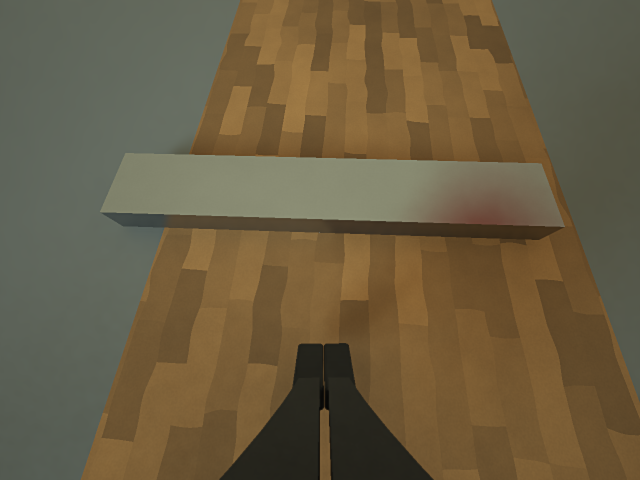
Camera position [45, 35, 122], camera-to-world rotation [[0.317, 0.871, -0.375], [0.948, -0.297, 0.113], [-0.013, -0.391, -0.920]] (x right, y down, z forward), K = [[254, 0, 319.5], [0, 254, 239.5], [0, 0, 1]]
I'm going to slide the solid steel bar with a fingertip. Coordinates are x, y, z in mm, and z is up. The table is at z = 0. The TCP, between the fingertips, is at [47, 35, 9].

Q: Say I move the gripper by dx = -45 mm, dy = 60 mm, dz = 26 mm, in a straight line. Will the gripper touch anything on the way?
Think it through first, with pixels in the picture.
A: Path of the gripper's tip: [323, 352] to [428, 186]
Height above the table: 9 mm to 36 mm
Nothing is in the way.
Answer: No

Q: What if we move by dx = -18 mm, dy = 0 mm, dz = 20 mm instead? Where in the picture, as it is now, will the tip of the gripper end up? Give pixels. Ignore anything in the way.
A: [306, 299]

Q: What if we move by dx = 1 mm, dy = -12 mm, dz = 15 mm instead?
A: [293, 368]
